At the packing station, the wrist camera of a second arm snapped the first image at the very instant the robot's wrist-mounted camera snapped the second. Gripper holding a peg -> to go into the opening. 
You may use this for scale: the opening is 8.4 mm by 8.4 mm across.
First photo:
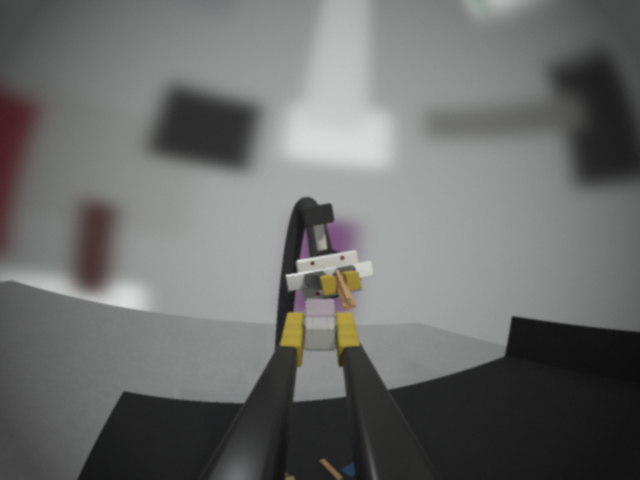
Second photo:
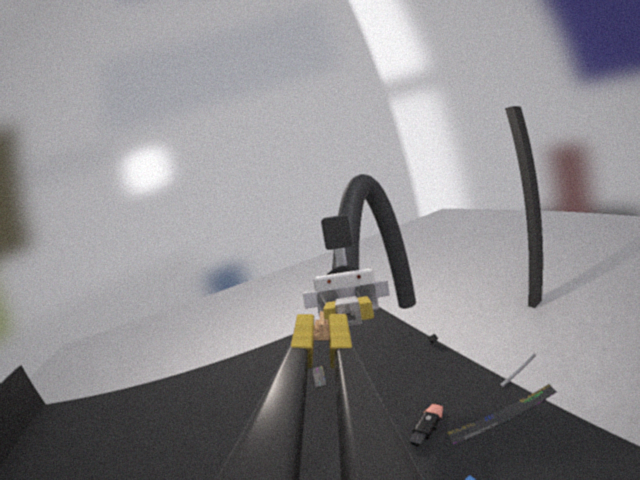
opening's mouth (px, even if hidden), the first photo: (319, 311)
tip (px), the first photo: (349, 303)
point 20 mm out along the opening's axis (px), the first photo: (319, 296)
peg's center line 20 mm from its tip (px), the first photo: (343, 289)
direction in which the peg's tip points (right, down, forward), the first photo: [0.08, 0.25, -0.97]
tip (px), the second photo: (321, 317)
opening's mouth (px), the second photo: (348, 314)
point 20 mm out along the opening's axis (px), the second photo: (349, 321)
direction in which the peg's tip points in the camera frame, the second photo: [0.01, 0.14, 0.99]
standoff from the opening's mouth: 5.6 mm
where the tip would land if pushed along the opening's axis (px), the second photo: (322, 315)
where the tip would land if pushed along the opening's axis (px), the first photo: (350, 307)
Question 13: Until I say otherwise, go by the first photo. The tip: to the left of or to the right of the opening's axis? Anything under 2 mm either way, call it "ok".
right
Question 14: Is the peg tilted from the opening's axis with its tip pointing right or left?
right
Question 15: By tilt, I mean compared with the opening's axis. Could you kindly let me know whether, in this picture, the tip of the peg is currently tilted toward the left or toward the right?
The tip is tilted toward the right.
